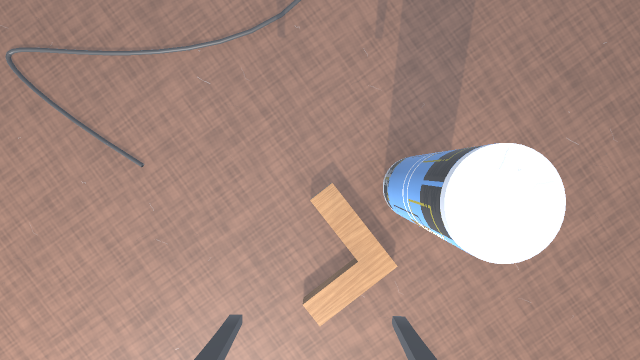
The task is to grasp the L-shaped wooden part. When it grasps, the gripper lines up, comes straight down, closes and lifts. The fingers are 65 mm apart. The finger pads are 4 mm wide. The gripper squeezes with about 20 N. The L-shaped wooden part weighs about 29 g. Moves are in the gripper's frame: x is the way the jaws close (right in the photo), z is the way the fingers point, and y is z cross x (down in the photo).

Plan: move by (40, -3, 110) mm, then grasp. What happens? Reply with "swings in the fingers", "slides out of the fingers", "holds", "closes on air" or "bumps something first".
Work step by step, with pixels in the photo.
Open fingertips: (328, 249) and (411, 250)
Their height above the table: 26 mm
Way in: clear.
Between the pads: nothing. They close 11 mm short of it.
Answer: closes on air

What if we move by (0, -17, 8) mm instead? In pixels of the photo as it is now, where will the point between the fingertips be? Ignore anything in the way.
(317, 274)

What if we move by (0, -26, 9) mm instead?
(318, 253)

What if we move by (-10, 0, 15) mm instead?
(295, 304)

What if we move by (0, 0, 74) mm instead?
(318, 267)
